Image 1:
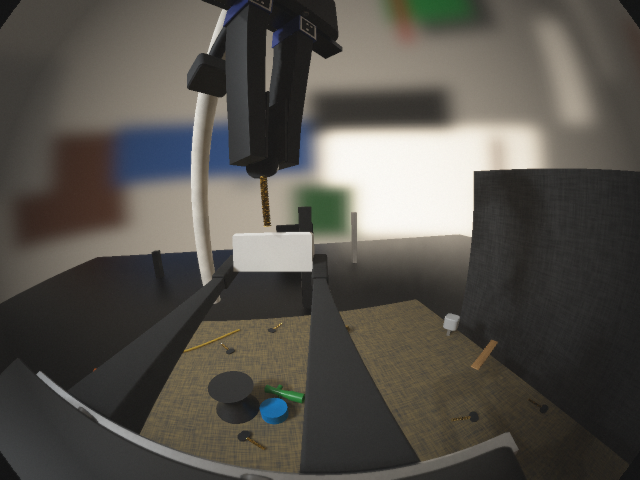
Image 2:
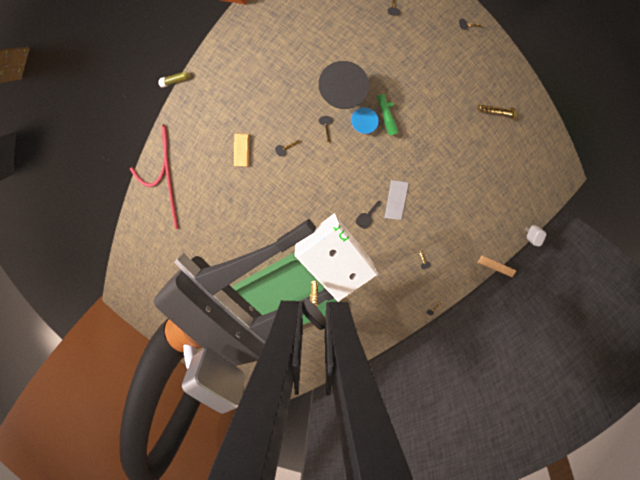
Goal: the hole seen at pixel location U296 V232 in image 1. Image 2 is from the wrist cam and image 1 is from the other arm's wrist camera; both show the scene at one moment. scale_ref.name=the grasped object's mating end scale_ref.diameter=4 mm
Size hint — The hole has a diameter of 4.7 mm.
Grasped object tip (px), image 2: (314, 283)
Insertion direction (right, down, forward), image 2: [-0.05, -0.38, 0.92]
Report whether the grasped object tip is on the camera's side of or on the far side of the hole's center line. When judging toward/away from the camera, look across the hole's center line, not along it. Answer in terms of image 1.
Camera's side
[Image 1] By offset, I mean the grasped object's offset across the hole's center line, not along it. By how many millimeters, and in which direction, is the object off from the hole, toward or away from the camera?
16.7 mm toward the camera
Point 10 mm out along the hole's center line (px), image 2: (356, 285)
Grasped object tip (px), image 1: (267, 226)
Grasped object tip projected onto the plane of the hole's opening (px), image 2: (314, 281)
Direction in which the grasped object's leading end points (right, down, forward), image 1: [0.11, 0.99, 0.00]
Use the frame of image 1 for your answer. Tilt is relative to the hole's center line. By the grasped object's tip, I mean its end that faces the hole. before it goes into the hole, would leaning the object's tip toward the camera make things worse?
yes
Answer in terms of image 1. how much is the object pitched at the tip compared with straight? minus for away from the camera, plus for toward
+2°
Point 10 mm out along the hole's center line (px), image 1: (296, 214)
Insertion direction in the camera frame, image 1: [0.02, 1.00, 0.01]
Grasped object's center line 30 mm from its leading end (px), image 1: (262, 168)
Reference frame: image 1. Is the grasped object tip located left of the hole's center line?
Yes
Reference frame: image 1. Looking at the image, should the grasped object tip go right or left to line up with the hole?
Right
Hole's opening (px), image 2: (353, 276)
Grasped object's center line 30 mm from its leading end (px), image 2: (313, 312)
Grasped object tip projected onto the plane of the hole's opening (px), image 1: (267, 232)
